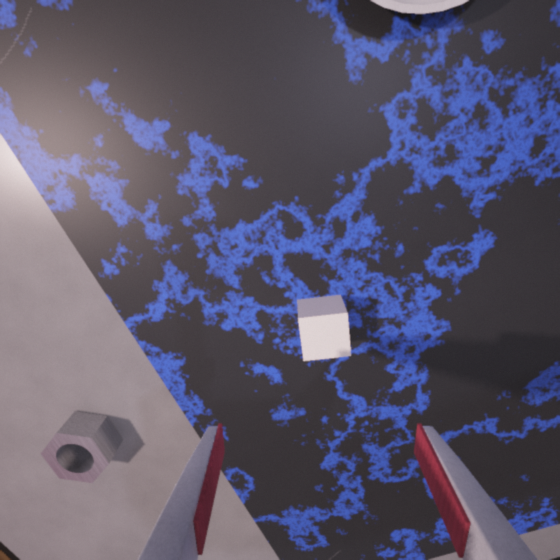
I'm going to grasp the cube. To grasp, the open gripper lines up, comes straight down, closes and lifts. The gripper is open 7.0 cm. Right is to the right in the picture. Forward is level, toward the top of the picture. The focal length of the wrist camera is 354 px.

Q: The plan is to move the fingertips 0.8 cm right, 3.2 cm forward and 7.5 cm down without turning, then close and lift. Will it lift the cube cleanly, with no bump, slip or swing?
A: No.

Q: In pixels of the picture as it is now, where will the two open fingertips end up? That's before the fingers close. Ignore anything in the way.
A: (259, 286) and (389, 284)

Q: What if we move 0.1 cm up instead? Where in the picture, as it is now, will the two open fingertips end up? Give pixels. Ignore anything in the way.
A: (223, 438) and (415, 438)

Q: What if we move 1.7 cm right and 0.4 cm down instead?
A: (270, 430) and (458, 430)

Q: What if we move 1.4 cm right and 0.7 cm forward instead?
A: (262, 421) and (458, 421)

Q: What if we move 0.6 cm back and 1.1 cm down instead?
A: (229, 429) and (404, 429)

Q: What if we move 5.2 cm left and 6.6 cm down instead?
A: (149, 345) and (276, 344)

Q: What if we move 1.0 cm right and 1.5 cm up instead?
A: (247, 471) and (463, 472)

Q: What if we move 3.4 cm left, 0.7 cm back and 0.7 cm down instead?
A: (141, 437) and (318, 437)

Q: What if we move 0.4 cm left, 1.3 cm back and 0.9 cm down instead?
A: (219, 446) and (394, 446)
